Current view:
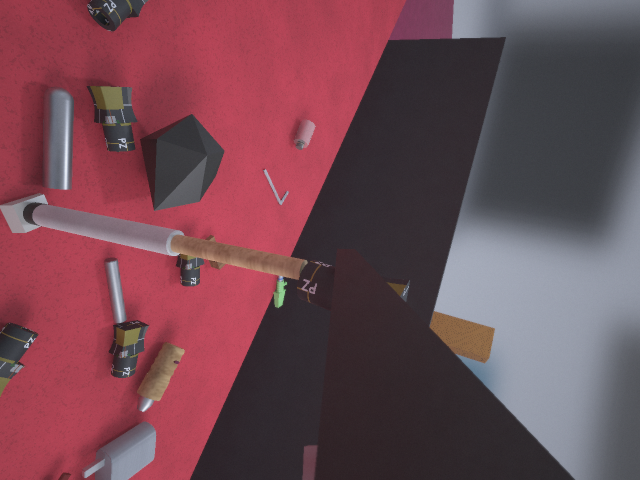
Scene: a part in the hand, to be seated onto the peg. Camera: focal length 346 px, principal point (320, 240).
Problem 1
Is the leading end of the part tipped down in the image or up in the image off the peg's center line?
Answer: up

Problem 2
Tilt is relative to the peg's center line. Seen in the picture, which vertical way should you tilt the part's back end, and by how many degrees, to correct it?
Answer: Up, 7°

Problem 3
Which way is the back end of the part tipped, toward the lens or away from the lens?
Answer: Toward the lens

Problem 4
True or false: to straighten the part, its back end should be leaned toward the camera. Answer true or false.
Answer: false

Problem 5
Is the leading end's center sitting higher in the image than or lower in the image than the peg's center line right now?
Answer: lower

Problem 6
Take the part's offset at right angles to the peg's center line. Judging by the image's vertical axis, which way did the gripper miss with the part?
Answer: Down
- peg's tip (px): (303, 270)
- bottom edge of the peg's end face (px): (301, 280)
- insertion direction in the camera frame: [-0.93, -0.17, 0.33]
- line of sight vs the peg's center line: 69 degrees
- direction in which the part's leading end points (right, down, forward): [-0.87, -0.26, 0.42]
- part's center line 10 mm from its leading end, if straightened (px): (330, 284)
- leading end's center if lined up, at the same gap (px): (310, 271)
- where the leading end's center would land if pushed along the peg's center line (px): (300, 278)
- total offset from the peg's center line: 4 mm
